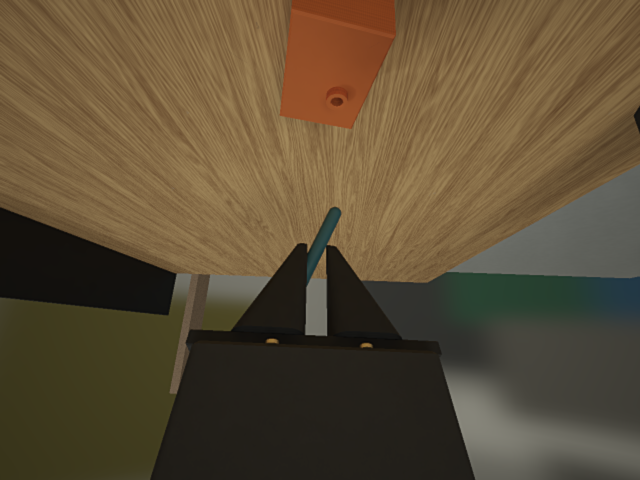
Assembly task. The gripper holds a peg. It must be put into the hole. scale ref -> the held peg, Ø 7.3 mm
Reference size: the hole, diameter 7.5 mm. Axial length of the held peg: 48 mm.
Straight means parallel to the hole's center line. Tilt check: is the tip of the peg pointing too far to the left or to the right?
right

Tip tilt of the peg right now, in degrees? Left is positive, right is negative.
-23°

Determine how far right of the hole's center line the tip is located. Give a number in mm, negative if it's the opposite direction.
2.4

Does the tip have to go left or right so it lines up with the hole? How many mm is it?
Left, 2.4 mm

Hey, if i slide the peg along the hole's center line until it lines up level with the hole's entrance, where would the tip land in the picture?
(340, 100)

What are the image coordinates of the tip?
(337, 207)

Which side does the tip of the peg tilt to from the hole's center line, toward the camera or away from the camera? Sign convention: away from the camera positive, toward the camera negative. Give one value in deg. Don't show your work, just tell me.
-1

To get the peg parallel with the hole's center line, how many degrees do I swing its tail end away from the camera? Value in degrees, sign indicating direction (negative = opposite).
-1

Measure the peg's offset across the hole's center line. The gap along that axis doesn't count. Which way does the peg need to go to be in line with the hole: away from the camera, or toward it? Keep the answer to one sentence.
It needs to go away from the camera.

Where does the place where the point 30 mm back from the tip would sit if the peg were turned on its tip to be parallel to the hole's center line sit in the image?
(335, 261)

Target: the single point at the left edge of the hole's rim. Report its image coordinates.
(330, 102)

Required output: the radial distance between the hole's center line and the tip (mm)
2.8 mm
